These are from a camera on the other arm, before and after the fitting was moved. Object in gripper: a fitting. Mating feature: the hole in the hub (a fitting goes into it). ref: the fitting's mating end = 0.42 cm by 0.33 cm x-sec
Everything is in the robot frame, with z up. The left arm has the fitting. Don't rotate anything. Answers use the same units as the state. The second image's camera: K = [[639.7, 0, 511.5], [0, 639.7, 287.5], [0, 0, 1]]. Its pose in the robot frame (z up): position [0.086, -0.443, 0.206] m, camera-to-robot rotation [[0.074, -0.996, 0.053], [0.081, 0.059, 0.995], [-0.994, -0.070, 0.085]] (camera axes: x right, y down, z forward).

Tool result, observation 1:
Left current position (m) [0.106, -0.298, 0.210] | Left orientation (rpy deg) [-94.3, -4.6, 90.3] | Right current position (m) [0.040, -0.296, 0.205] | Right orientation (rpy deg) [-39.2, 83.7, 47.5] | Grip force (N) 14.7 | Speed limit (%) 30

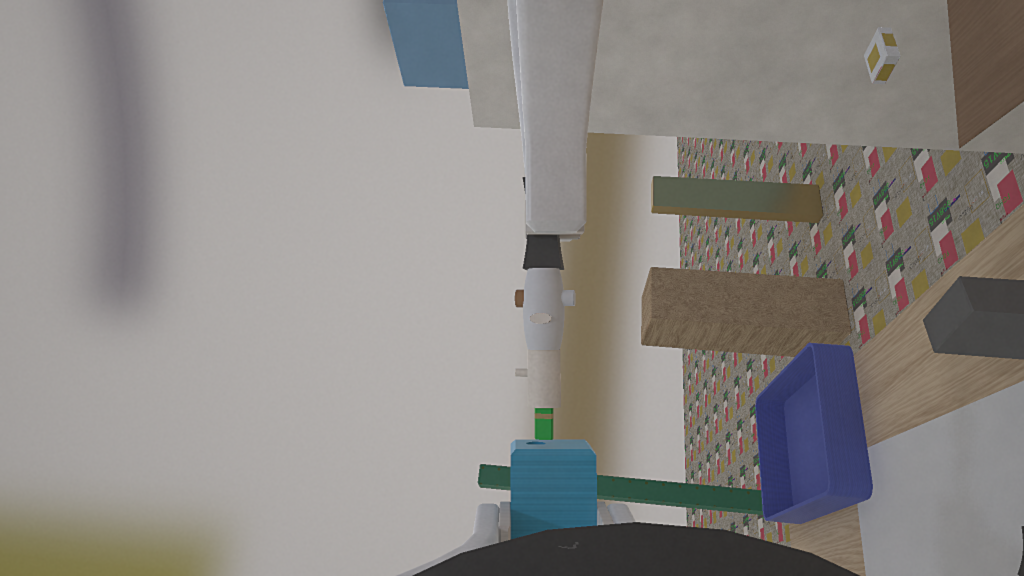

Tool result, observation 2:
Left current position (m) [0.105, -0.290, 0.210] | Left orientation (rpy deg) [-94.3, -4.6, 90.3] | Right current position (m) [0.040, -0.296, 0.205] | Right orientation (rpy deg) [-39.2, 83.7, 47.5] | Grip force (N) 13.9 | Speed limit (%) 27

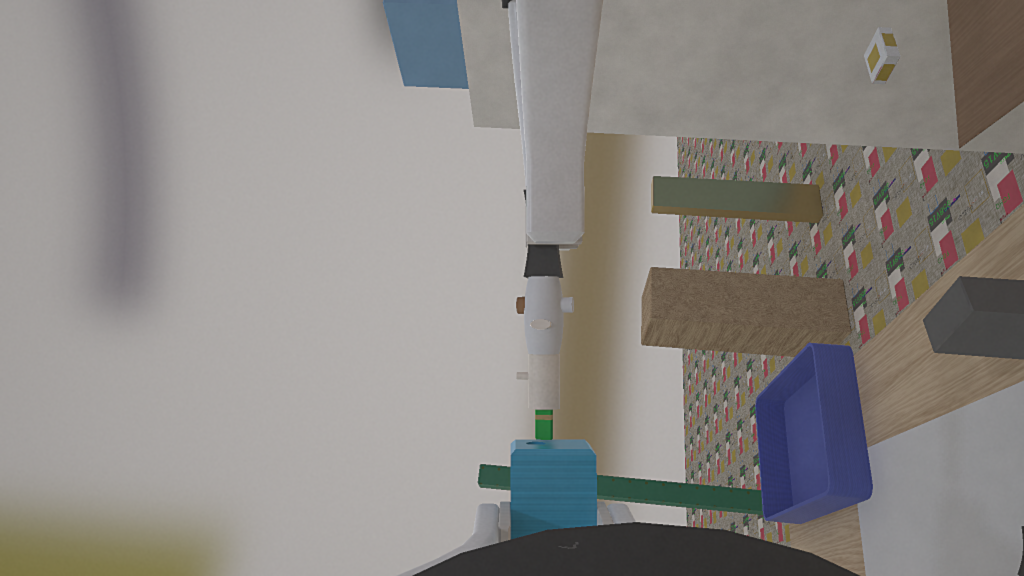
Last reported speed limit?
27%
